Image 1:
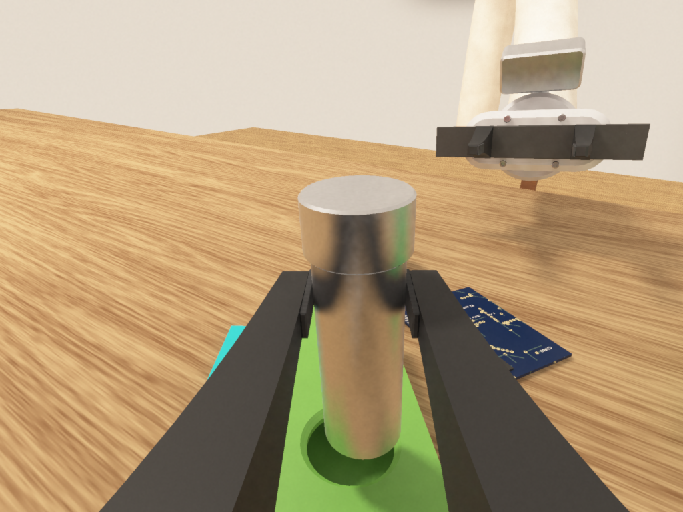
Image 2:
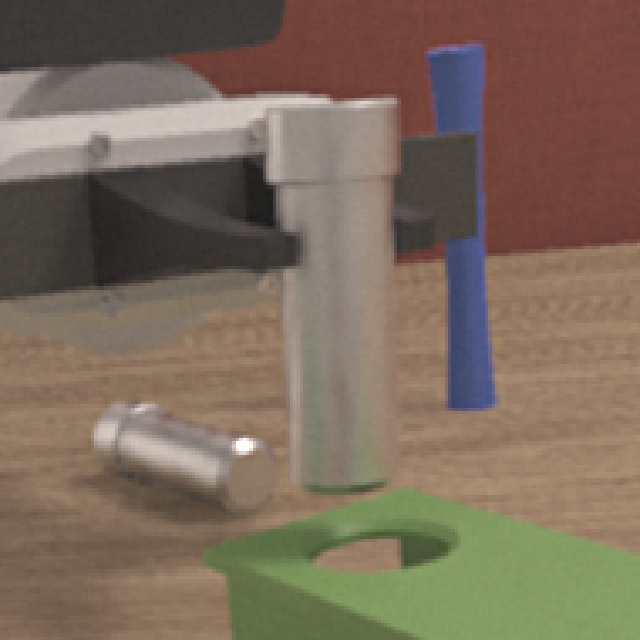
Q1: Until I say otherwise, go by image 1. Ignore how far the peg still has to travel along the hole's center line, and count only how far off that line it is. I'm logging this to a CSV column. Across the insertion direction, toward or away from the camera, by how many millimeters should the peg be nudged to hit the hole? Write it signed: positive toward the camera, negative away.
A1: -5.5

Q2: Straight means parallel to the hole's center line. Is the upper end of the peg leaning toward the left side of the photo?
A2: Yes

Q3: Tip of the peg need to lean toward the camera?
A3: Yes

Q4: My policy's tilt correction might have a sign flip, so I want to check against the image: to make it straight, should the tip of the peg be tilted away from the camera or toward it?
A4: The tip should be tilted toward the camera.

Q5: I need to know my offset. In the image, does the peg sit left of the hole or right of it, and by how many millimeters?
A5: Right of it, 3.1 mm

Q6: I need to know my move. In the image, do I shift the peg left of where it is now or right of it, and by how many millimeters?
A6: Left of it, 3.1 mm
